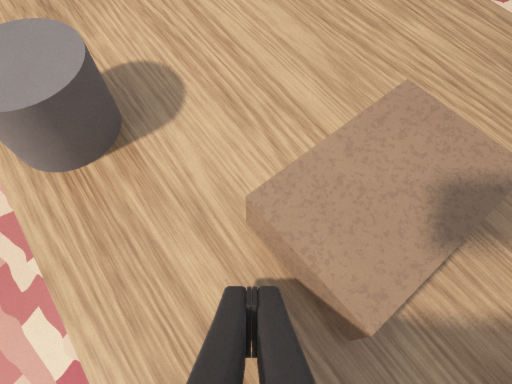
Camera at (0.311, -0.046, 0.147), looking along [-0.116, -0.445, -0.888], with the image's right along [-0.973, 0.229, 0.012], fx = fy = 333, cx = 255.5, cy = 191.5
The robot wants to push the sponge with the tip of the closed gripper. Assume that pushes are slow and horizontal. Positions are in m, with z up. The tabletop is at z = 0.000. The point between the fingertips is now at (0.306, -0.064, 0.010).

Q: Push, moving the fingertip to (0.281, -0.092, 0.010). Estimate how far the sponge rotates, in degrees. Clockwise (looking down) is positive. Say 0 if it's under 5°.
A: 10
